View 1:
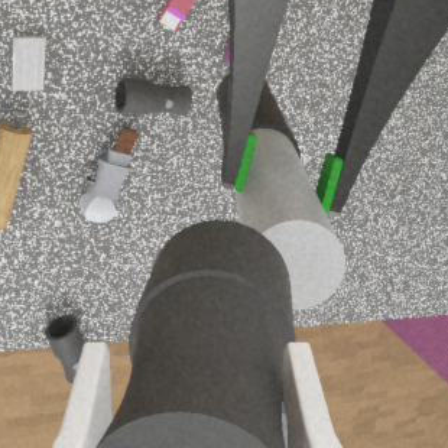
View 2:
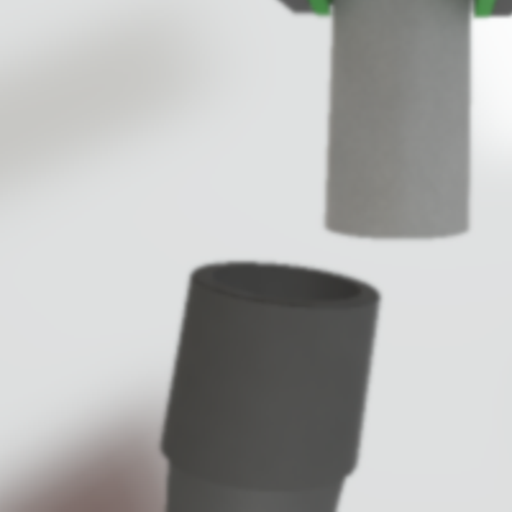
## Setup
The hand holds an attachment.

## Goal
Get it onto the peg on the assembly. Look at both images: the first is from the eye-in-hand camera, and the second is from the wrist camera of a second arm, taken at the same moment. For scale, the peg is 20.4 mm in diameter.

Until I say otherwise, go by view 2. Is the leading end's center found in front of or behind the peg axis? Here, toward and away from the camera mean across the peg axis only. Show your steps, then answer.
View 2: leading end at (287, 281), peg at (397, 226)
View 1: leading end at (220, 285), peg at (296, 265)
Let g be the gap along the axis, d the offset away from view 2's camera, and s the offset to the right in view 2
s ≈ -15.1 mm
In view 2 it looks 7.6 mm out along the axis: 0.99 g - 0.16 d - 0.01 s = 7.6
In view 1 it looks -0.3 mm out along the axis: 0.49 g + 0.69 d + 0.53 s = -0.3
Solving: g = 8.4 mm, d = 5.2 mm
So: Behind

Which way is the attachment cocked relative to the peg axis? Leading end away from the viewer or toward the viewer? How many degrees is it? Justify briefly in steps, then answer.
Leading end at (287, 281)
20 mm back along its center line: (263, 433)
If it were straight, that would be at (280, 433)
The difference has a component of 1.1 px toward the viewer
At about 2.79 px/mm, that's 1.1 / 2.79 = 0.4 mm
Its tail end leans asin(0.4 / 20) = 1° that way, so its leading end points away from the viewer
So: Away, 1°

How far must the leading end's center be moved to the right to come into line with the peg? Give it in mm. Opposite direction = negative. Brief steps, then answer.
Leading end at (287, 281), peg at (397, 226)
Gap along the axis ≈ 8.4 mm
Pushed straight on, it lands at (289, 220)
Its miss has a component of 107.4 px to the left
Scale that way ≈ 7.09 px/mm
Offset = 107.4 / 7.09 = 15.1 mm
So: 15.1
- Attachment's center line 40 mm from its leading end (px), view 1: (200, 424)
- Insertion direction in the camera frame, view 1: [0.00, -0.23, 0.97]
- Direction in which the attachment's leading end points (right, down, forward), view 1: [0.10, -0.17, 0.98]
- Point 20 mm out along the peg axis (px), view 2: (393, 380)
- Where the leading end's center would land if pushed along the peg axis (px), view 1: (218, 264)
